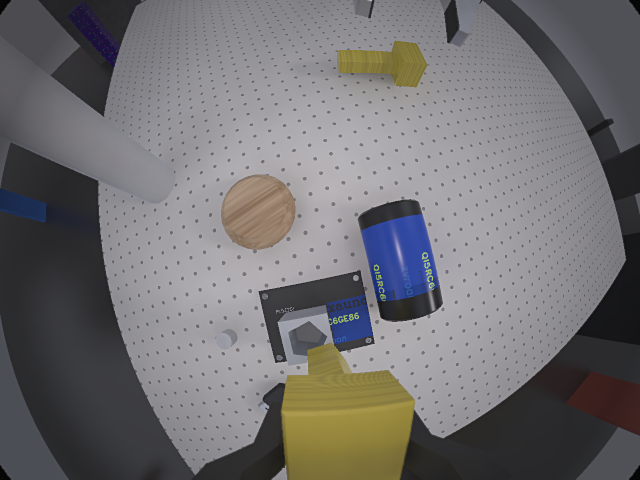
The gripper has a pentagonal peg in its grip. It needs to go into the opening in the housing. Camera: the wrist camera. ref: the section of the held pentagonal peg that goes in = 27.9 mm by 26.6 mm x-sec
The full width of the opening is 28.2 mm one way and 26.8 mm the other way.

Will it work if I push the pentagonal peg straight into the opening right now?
No. Tilt the pentagonal peg's tail end 4° left, pivoting on its tip. Turn it 12° counterclockwise, as seen from its tail end. Move the pentagonal peg 13.3 mm left and 11.3 mm closer to the camera. Then slide it straight in.
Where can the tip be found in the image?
(324, 361)
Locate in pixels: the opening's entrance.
(307, 340)
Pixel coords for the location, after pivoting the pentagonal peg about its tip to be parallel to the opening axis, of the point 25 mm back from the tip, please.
(325, 376)
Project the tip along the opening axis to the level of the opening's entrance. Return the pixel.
(324, 356)
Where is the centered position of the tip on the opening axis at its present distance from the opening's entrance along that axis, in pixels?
(306, 344)
